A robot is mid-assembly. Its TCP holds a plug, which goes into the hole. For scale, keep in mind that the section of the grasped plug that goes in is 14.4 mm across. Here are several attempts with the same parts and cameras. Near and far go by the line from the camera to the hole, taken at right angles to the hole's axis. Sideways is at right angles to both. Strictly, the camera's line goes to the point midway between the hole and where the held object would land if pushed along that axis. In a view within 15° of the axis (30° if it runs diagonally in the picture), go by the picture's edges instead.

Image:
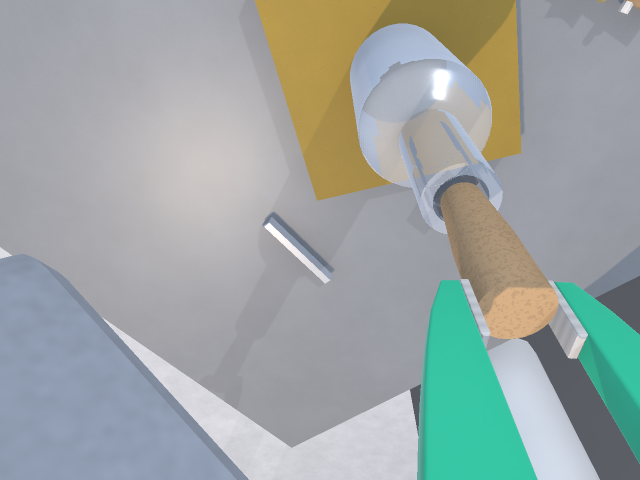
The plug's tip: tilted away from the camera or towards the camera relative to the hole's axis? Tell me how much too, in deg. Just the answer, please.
0.0°

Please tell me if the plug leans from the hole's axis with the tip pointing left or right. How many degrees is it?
0.0°

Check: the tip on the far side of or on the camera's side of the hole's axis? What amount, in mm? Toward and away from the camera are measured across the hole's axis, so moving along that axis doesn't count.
0.0 mm
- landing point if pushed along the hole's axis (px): (460, 200)

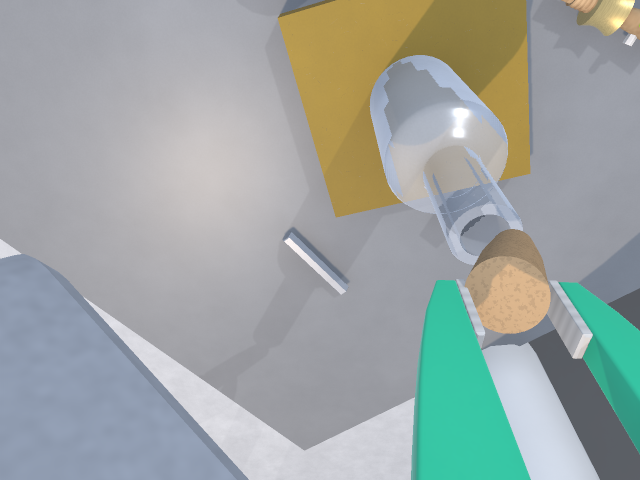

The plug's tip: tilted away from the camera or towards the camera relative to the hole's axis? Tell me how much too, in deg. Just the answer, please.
30.2° away

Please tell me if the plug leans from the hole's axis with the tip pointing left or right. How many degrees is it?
7.7° right

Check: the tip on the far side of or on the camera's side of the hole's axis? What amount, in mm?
1.2 mm to the camera's side
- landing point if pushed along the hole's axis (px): (498, 225)

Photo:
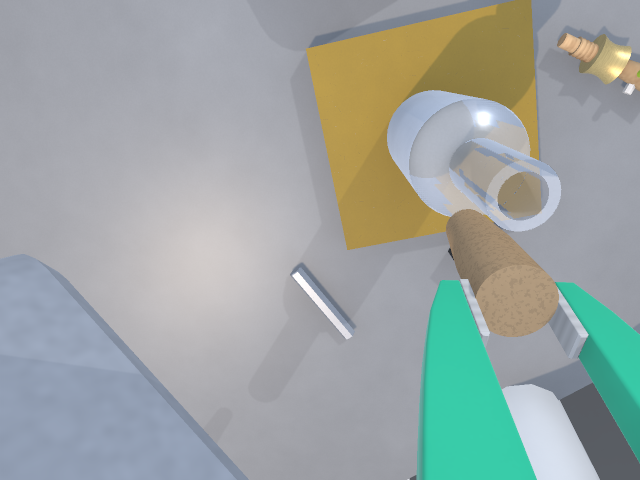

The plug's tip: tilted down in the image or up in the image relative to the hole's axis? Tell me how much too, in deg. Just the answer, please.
0.1° down

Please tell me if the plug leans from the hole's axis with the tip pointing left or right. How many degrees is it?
3.4° right

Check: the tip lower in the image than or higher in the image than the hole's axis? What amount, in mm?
6.1 mm lower
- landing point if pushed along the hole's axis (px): (455, 215)

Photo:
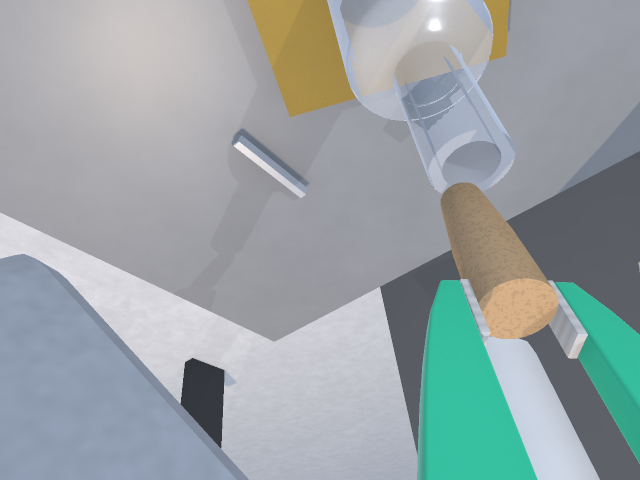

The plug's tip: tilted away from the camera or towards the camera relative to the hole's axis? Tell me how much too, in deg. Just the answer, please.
16.6° away

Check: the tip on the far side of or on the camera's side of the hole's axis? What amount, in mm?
9.0 mm to the far side
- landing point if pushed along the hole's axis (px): (459, 196)

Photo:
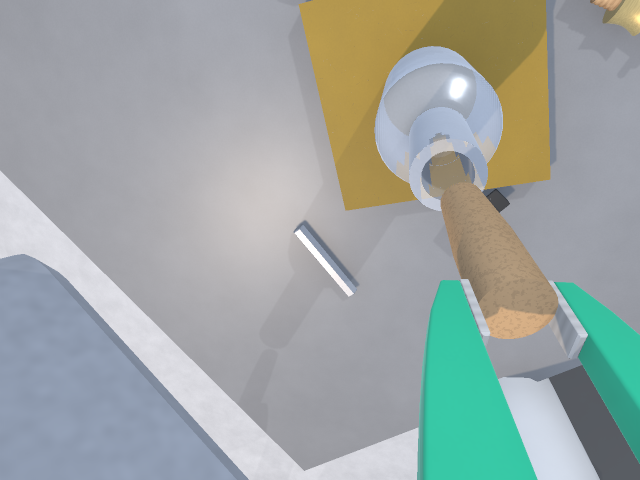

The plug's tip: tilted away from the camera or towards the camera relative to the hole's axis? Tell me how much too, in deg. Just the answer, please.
8.8° towards

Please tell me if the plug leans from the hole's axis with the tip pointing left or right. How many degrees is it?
6.2° left

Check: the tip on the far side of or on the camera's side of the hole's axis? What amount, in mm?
3.8 mm to the far side
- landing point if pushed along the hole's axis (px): (457, 186)

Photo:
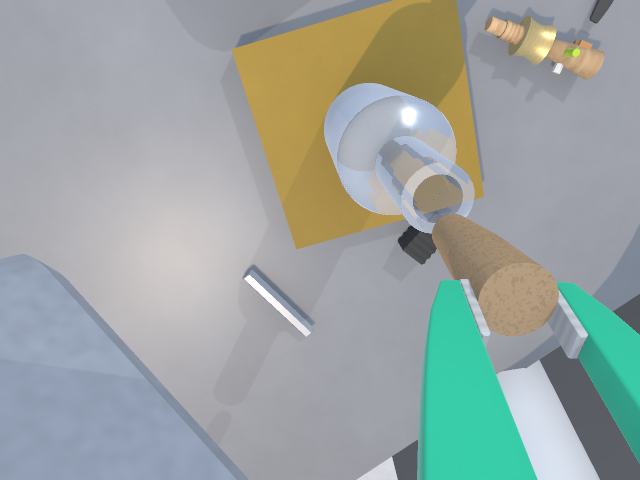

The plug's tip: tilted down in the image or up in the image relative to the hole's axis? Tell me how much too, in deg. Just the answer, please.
4.4° down

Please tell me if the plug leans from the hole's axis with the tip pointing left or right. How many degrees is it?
2.5° right

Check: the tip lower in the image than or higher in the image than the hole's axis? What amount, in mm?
6.5 mm lower
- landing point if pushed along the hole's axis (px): (439, 219)

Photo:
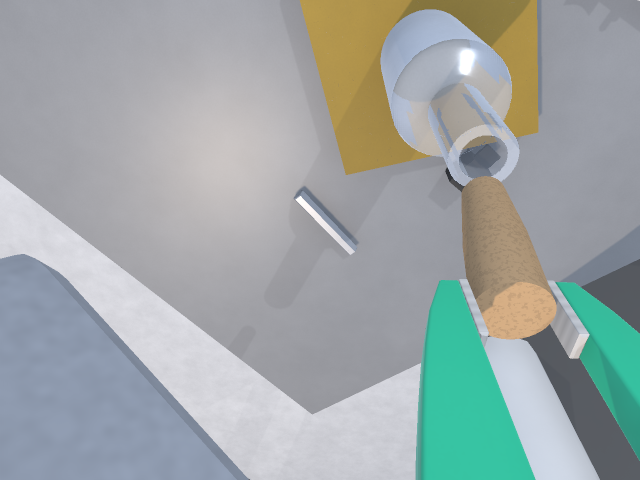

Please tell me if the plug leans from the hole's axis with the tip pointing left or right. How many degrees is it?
6.1° right

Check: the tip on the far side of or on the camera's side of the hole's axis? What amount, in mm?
5.2 mm to the camera's side
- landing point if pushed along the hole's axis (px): (461, 152)

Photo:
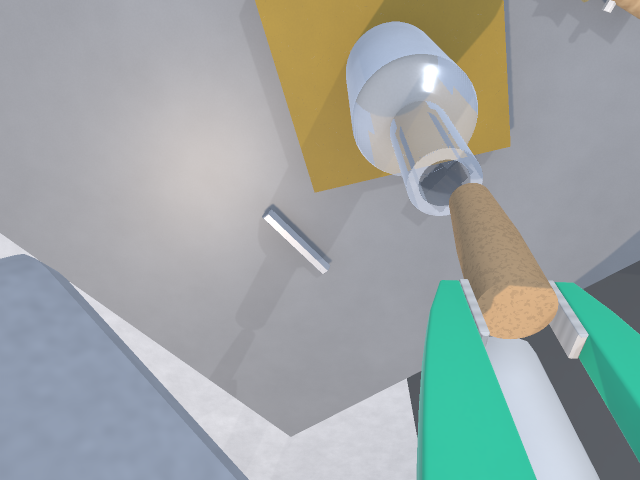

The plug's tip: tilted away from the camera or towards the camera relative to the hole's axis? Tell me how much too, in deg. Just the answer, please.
1.9° away

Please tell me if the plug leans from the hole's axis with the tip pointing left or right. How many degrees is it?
2.8° right
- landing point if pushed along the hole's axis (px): (459, 181)
